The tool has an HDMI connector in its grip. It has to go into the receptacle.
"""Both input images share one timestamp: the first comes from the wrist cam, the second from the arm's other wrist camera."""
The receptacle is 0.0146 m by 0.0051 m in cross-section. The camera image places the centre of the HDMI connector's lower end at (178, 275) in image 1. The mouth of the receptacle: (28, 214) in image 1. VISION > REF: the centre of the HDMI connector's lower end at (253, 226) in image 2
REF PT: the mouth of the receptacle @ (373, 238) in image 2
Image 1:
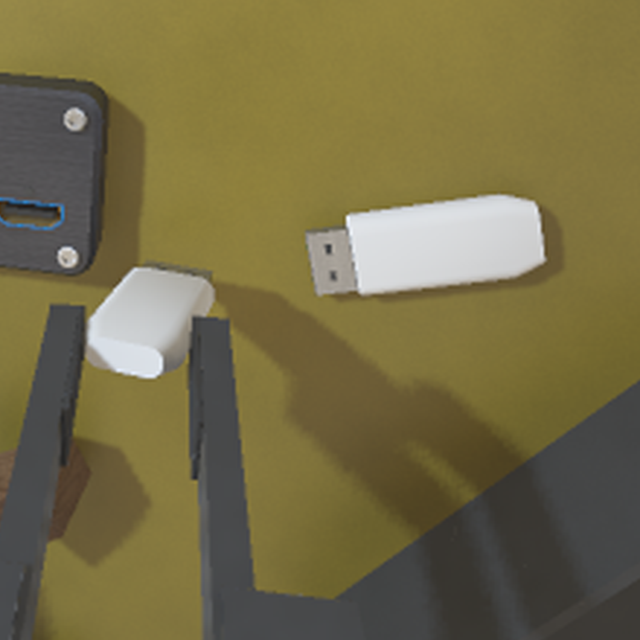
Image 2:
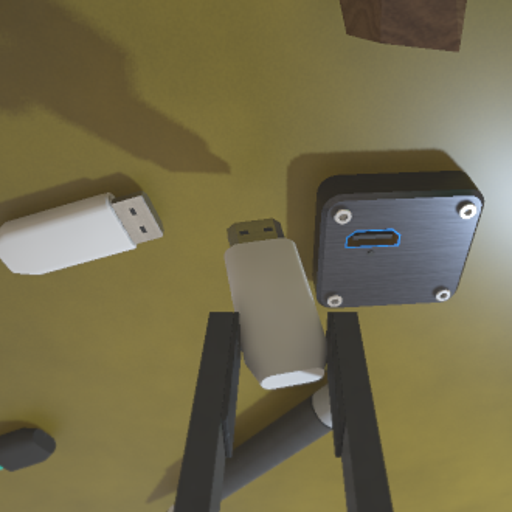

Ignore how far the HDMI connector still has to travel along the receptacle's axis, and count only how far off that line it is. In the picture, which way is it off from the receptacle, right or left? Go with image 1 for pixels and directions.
right
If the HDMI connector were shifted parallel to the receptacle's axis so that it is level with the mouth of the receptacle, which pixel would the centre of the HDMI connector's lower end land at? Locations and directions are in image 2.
(252, 218)
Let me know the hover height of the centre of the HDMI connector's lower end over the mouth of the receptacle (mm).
3
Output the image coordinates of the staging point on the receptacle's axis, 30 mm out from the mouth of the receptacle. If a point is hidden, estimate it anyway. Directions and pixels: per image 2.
(400, 314)
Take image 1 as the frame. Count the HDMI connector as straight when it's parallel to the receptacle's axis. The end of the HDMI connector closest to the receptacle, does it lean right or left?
It leans right.
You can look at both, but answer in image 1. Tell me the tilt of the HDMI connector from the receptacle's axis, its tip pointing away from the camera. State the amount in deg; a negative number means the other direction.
5
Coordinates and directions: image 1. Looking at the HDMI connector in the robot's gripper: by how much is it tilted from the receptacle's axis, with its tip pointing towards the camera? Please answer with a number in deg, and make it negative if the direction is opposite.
-5
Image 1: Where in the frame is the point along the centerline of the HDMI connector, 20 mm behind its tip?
(158, 306)
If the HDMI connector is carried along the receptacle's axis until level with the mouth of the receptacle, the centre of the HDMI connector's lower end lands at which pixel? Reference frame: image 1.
(180, 268)
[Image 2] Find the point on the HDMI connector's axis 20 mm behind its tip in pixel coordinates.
(268, 283)
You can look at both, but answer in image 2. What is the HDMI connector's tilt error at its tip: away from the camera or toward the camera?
The tip is off by 9° toward the camera.
